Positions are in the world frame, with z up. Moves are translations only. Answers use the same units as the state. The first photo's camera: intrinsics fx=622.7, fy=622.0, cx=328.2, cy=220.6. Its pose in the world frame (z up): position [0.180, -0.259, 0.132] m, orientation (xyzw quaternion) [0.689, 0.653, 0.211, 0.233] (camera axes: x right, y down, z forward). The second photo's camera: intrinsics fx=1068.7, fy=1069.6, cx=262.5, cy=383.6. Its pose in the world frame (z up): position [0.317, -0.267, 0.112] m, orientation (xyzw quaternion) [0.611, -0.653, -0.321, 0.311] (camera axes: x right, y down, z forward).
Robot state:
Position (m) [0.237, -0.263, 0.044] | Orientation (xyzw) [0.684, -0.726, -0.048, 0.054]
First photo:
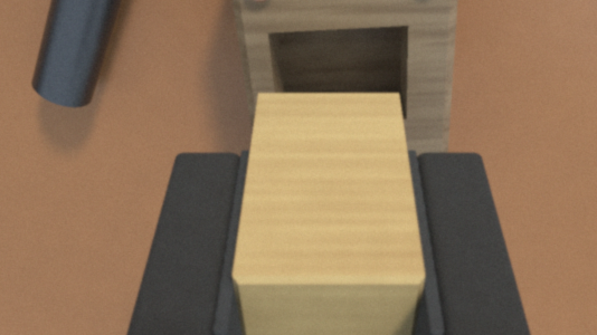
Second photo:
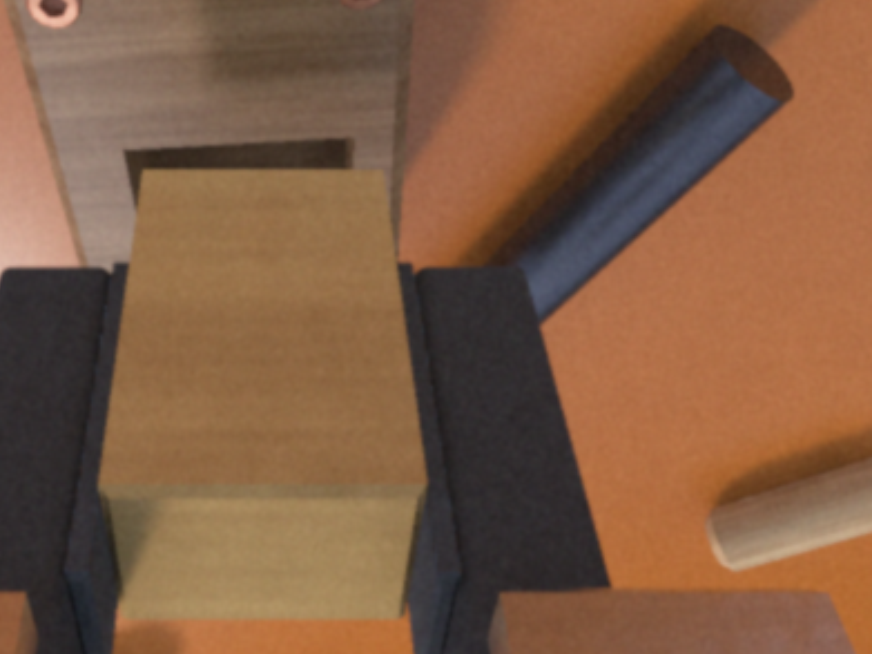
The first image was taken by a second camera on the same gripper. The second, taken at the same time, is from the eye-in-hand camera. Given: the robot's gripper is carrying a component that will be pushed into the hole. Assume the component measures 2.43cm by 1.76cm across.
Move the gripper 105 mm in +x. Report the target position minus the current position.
[0.105, 0.000, 0.000]
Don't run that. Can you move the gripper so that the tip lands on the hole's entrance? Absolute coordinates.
[0.231, -0.261, 0.033]
